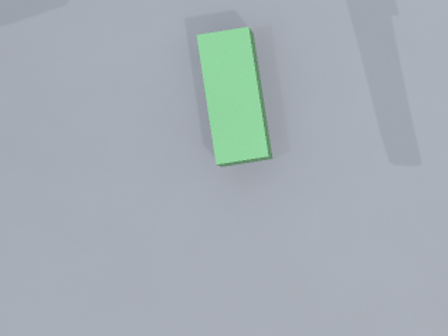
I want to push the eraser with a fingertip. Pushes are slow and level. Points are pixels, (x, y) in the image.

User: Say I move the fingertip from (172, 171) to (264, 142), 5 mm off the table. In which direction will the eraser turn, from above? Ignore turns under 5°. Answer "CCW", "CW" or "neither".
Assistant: CCW
